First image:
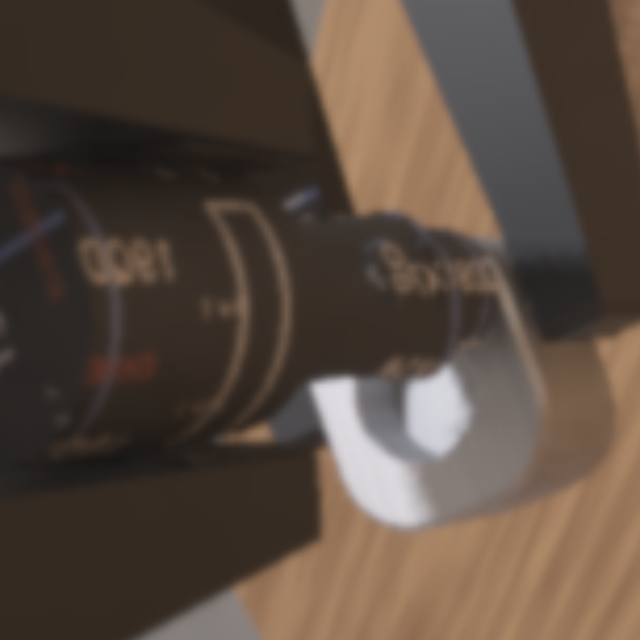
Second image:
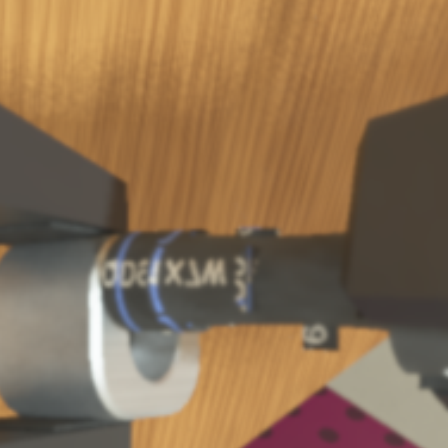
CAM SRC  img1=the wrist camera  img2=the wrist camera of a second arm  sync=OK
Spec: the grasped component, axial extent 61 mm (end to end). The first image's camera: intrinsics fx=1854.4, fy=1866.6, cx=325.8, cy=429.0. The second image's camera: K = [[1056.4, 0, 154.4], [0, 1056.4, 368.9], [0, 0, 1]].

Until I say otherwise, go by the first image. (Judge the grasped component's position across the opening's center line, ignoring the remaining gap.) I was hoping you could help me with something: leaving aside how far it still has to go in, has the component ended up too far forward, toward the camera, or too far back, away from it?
forward
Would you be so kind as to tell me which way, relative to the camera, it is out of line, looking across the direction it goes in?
Toward the camera
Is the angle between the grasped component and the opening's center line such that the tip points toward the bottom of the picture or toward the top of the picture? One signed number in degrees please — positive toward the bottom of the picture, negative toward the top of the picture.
-2
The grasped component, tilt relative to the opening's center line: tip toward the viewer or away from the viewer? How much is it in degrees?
2° toward
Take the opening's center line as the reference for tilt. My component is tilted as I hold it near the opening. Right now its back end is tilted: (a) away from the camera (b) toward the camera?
a
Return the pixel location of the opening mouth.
[414, 392]
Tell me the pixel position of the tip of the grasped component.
[440, 293]
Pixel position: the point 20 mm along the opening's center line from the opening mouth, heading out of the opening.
[299, 400]
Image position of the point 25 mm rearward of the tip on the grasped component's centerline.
[286, 301]
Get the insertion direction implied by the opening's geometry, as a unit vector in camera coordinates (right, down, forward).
[0.52, -0.05, 0.85]
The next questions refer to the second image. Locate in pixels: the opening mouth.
[155, 333]
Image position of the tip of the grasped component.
[127, 281]
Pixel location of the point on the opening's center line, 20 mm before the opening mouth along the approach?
[301, 328]
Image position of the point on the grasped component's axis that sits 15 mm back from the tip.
[239, 280]
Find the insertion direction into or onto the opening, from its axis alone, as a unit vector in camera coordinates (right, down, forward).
[-0.85, 0.01, 0.52]
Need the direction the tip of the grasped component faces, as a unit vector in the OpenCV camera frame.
[-0.87, -0.04, 0.50]
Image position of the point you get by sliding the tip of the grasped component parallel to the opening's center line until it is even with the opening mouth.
[124, 281]
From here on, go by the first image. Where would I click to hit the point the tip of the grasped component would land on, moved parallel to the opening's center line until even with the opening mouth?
[443, 293]
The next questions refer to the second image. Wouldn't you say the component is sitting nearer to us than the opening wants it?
Yes
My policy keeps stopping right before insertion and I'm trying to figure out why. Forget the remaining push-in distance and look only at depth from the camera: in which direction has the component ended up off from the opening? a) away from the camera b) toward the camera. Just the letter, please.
b
